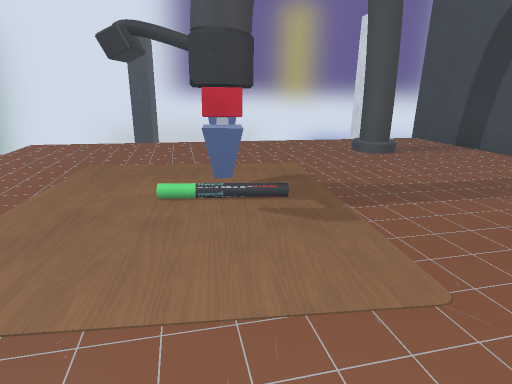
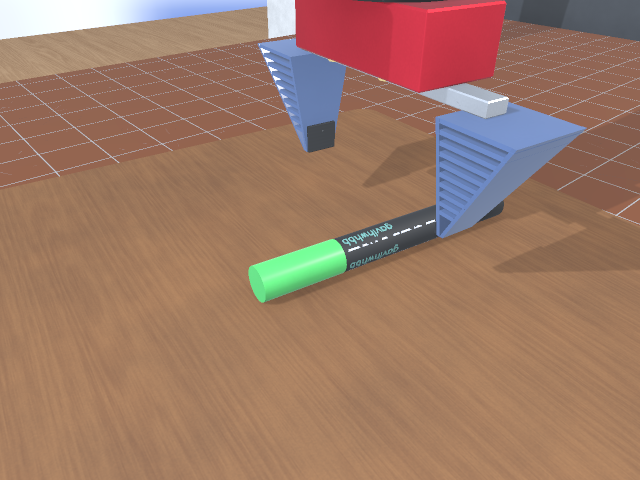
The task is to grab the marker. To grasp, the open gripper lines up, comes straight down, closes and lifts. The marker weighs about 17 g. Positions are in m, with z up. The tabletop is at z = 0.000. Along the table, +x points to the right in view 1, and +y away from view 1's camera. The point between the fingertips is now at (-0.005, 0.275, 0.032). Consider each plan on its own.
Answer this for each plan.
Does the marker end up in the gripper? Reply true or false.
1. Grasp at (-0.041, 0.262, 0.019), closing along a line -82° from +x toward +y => false
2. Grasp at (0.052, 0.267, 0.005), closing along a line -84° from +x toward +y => true
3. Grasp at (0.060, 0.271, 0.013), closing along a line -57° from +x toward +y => false
